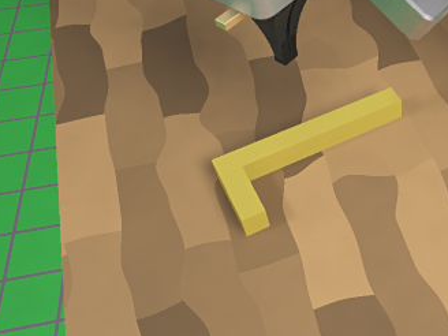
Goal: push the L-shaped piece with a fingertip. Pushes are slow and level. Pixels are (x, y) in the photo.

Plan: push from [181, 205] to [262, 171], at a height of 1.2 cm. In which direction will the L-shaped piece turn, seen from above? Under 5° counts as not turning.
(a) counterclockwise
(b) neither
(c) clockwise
b
